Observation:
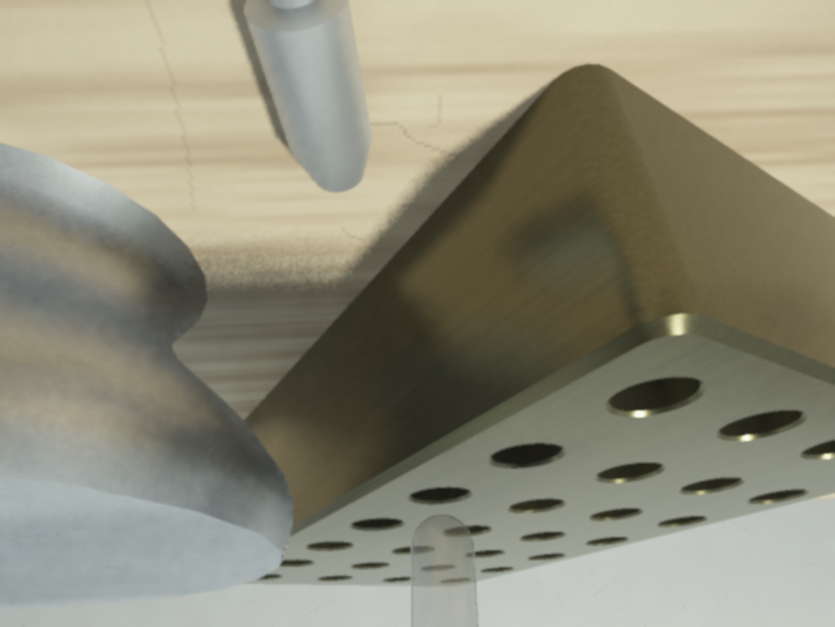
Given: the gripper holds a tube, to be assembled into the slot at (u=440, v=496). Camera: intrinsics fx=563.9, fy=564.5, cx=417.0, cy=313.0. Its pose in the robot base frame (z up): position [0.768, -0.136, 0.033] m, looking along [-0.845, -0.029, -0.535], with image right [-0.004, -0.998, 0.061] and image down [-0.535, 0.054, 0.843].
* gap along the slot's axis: 6 mm
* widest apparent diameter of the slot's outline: 60 px
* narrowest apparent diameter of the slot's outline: 16 px
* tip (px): [441, 516]

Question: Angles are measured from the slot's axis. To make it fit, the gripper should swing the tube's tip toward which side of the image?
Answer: Left

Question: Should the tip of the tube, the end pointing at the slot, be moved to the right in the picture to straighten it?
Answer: No
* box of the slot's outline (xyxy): [410, 487, 469, 503]

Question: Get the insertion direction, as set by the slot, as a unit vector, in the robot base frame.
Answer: [0.00, 0.00, -1.00]
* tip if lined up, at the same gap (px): [442, 529]
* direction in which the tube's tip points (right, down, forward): [0.00, -0.83, 0.56]

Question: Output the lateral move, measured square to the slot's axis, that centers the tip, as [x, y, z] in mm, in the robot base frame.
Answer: [-11.4, -0.6, 0.0]

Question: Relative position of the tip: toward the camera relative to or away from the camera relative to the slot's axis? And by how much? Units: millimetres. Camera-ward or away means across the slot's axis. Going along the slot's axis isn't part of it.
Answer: 11 mm toward

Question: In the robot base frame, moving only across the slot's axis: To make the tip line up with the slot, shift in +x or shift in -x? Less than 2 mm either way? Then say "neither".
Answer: -x

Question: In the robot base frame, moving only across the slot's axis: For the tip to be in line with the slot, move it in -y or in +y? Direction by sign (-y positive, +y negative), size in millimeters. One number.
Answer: +1
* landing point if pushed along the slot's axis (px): [438, 479]
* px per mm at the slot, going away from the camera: 1.3
